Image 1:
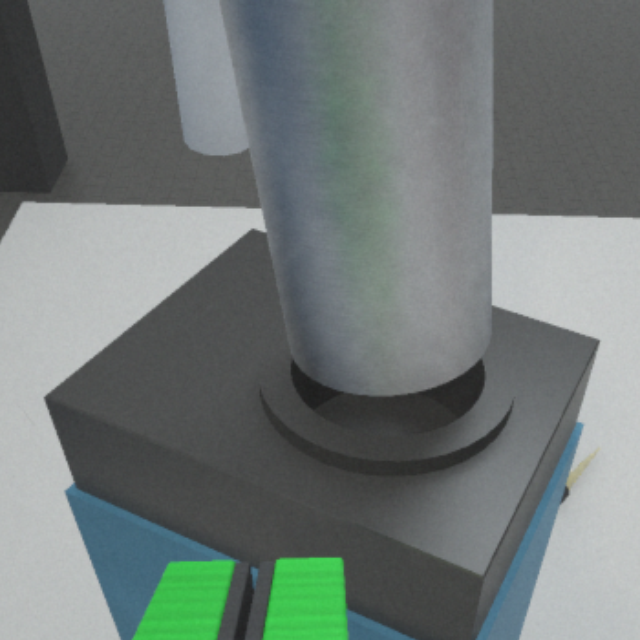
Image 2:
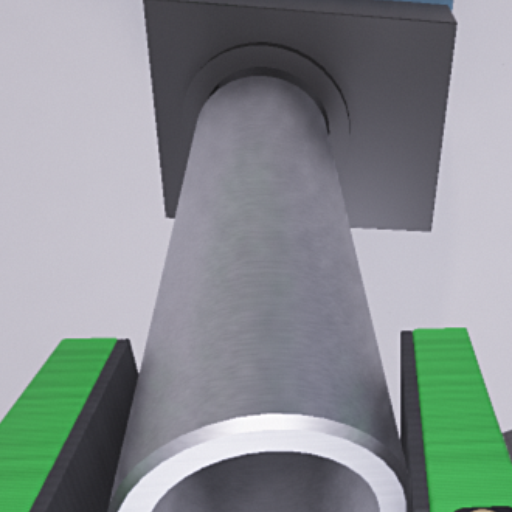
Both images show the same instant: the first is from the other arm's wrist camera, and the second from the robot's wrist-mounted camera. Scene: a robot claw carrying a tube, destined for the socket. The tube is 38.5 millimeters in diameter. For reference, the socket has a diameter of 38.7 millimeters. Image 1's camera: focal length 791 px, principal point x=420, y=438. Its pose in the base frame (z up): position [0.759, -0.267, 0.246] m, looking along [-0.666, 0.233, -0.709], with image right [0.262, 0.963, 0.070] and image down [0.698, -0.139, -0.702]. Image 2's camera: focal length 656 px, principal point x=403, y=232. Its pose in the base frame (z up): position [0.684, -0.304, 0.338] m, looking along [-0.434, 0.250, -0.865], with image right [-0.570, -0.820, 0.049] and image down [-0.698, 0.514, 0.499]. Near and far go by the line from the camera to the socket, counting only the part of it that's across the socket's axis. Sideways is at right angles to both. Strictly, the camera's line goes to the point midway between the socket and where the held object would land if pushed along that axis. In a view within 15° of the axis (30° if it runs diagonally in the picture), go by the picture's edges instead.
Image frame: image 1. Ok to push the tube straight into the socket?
Not yet. Swing the tube's back end 7° right and 3° to the near side, pivoting on its leading end. Then slide it straight in.
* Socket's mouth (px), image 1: x=388, y=367
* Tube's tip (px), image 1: x=390, y=332
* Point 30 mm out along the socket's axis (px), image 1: x=396, y=233
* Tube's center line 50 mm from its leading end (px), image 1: x=363, y=53
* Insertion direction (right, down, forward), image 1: [-0.07, 0.70, 0.71]
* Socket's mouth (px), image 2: x=266, y=128
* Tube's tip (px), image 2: x=262, y=139
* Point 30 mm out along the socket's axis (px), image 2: x=252, y=169
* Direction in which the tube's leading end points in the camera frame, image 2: [-0.18, -0.50, 0.85]
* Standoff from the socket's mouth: 9 mm
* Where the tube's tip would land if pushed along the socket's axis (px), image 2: x=266, y=128
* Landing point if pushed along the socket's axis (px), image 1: x=388, y=367
